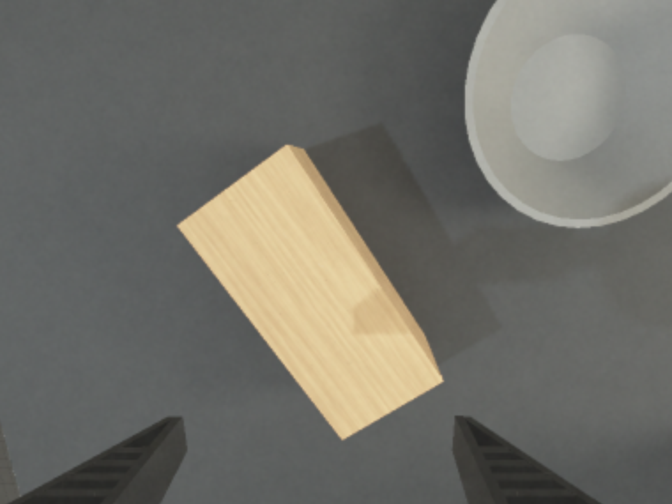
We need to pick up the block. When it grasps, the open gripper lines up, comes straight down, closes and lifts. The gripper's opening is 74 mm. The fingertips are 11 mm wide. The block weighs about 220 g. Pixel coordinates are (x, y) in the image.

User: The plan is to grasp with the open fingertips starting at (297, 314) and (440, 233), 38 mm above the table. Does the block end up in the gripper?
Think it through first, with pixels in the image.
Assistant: Way in: a finger hits the block at (290, 345).
Answer: No
